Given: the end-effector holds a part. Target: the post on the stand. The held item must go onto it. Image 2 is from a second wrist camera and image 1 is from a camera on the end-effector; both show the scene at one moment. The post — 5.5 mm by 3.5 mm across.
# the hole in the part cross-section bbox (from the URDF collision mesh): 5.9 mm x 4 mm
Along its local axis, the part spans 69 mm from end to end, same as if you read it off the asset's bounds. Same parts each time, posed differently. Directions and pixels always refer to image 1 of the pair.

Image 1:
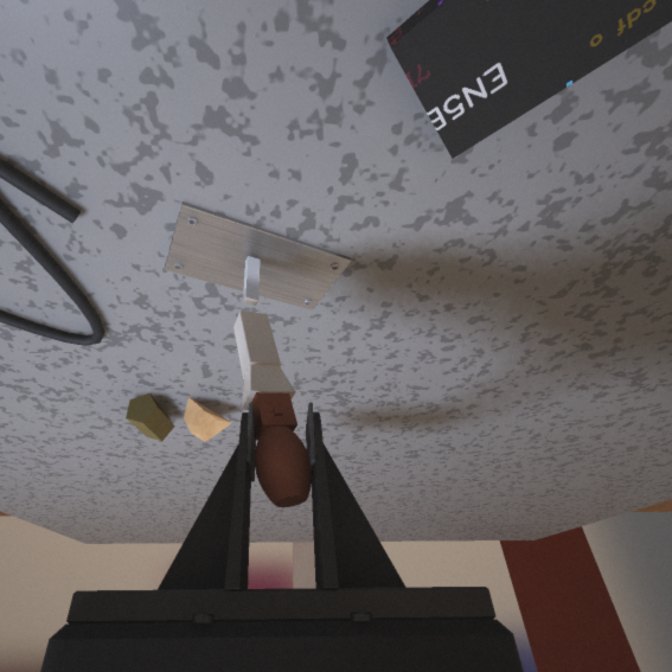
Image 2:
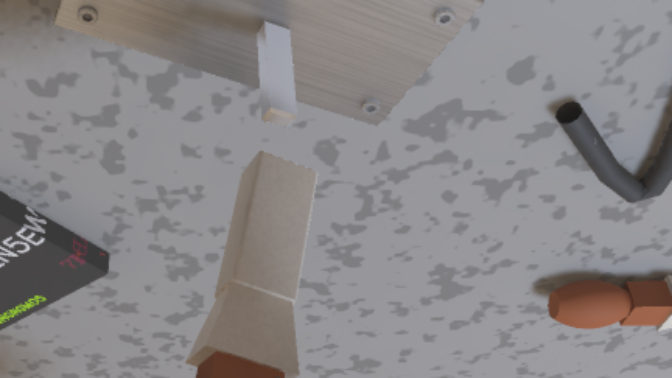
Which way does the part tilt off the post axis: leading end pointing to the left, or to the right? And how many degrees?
Left, 11°

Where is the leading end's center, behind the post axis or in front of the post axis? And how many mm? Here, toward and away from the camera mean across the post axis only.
In front, 2.0 mm

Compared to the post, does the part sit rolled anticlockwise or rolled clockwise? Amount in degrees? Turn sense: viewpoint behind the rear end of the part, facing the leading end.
Anticlockwise, 3°
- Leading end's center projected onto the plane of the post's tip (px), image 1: (251, 299)

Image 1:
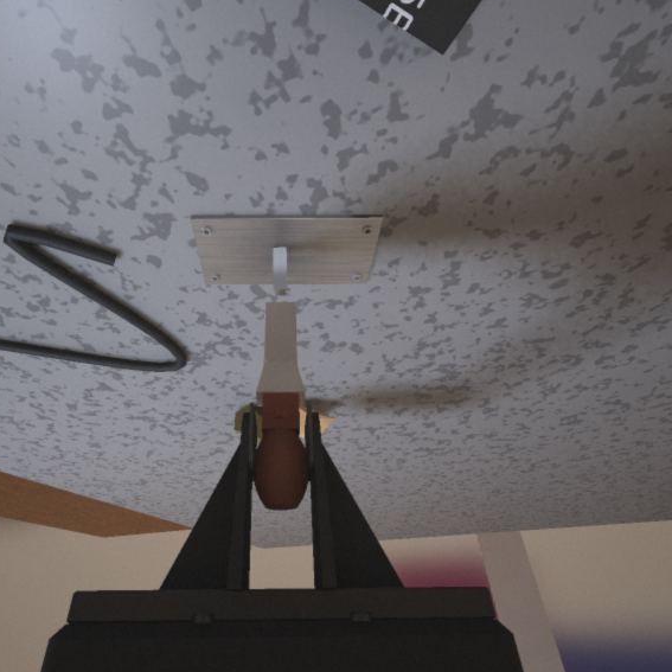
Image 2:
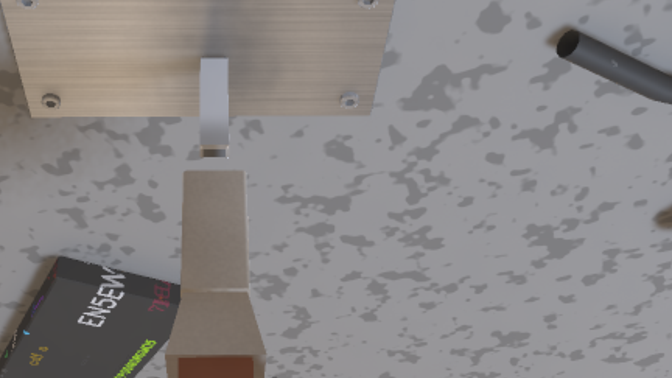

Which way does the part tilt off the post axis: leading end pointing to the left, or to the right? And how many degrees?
0°

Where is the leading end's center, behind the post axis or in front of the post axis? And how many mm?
0.0 mm

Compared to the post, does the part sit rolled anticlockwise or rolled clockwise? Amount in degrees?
0°
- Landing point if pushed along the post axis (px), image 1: (280, 293)

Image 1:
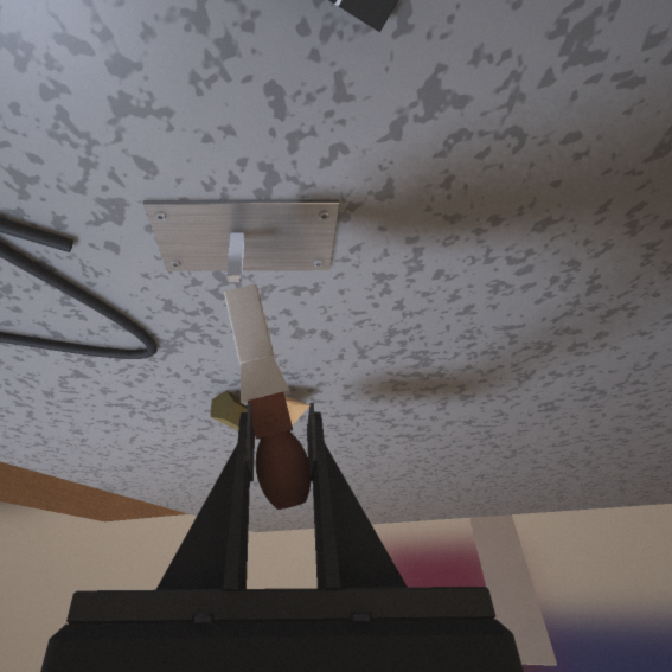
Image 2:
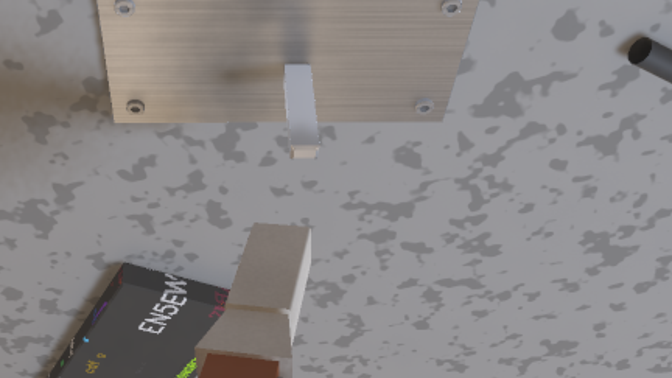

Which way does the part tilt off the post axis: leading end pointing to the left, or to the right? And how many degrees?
Left, 15°

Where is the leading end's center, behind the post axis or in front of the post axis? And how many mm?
In front, 10.5 mm

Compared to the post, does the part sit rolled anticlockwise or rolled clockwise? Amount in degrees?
Anticlockwise, 5°
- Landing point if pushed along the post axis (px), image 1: (243, 261)

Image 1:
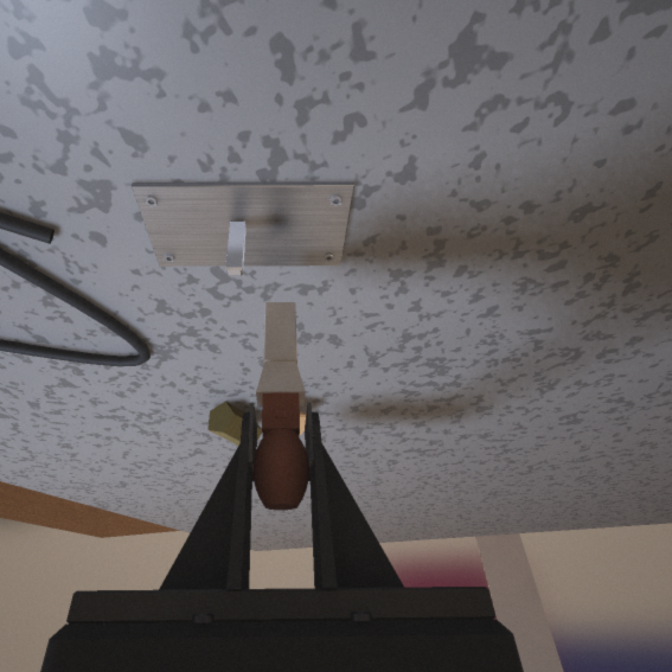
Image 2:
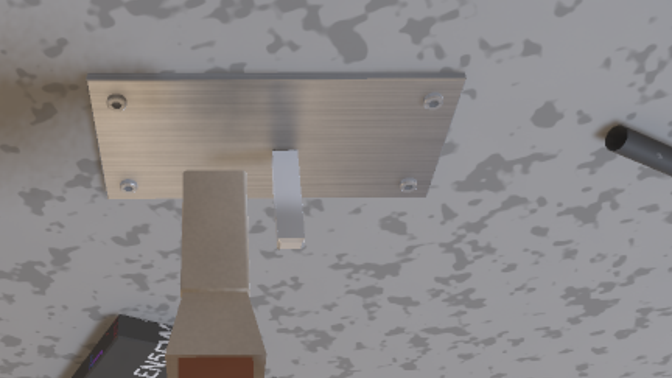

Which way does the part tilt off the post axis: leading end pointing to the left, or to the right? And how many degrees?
0°

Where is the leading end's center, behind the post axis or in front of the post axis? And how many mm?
Behind, 18.4 mm

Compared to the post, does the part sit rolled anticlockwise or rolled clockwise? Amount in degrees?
0°
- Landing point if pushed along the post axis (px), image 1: (280, 309)

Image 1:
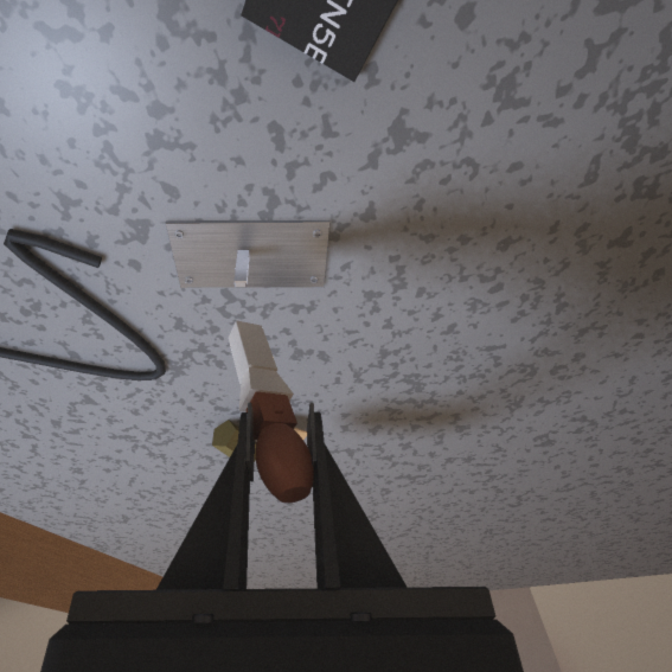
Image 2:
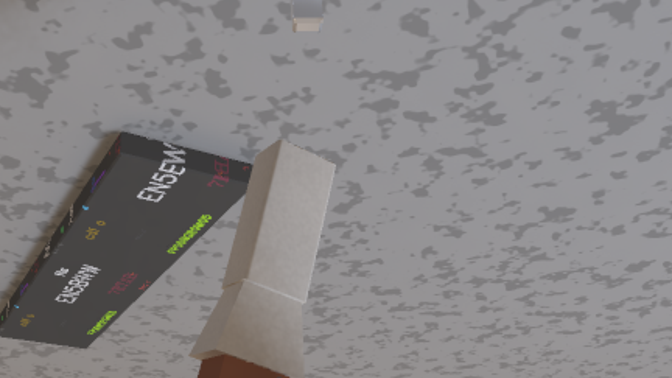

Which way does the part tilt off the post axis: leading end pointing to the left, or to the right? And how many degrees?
Left, 13°

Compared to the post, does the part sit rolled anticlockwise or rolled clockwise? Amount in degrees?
Clockwise, 26°
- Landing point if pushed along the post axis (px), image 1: (248, 284)
